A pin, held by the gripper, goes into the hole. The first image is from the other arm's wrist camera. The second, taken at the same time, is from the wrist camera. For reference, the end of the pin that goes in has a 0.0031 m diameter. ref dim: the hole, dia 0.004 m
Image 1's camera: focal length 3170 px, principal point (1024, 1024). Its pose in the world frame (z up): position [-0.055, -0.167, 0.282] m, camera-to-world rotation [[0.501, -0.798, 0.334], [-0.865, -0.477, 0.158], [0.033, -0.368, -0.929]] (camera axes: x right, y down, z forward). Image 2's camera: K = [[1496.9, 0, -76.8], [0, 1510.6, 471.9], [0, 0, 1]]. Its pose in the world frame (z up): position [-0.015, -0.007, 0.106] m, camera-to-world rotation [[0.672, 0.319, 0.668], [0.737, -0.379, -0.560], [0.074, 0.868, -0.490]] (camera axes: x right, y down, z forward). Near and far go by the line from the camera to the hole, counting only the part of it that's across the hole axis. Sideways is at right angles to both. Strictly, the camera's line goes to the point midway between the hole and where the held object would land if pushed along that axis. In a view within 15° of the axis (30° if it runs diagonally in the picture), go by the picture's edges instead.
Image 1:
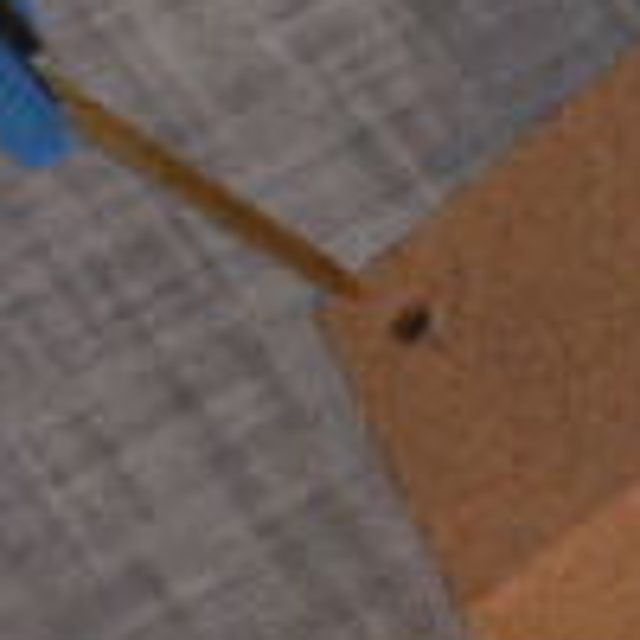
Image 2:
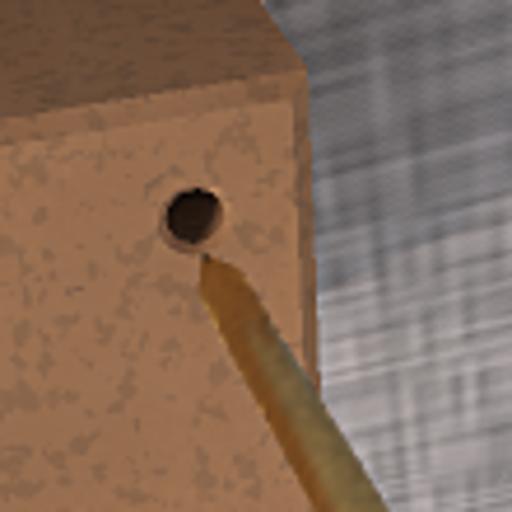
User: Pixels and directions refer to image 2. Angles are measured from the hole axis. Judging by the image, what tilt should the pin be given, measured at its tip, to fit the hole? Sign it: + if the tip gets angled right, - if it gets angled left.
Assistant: 4°

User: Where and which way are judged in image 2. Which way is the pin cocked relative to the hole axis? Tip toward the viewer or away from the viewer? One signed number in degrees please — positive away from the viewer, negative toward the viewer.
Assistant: -2

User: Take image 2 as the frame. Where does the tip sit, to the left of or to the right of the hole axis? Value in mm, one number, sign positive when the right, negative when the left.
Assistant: -0.3
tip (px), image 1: (362, 299)
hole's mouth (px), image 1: (405, 319)
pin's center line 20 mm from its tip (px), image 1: (211, 200)
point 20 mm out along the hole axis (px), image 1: (264, 242)
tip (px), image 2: (205, 257)
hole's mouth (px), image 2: (196, 219)
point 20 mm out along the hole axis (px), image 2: (245, 351)
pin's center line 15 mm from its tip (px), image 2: (267, 364)
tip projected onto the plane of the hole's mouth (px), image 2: (191, 219)
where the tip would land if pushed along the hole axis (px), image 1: (406, 323)
